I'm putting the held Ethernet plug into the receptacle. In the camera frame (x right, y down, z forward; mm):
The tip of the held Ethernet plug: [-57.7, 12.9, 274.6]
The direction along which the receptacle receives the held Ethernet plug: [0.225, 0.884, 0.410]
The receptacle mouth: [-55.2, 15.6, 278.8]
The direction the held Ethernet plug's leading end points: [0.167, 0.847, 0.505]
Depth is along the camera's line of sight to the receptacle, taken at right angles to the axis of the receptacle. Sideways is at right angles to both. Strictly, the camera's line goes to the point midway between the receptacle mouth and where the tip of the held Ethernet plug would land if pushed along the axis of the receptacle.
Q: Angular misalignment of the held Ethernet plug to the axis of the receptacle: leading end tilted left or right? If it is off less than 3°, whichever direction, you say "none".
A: none
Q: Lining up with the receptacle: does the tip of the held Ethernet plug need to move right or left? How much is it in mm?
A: Right, 2.3 mm
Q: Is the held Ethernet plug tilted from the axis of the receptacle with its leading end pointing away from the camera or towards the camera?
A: Away
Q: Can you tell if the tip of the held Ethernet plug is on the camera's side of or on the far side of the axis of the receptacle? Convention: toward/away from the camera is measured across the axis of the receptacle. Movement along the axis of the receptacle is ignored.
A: Camera's side
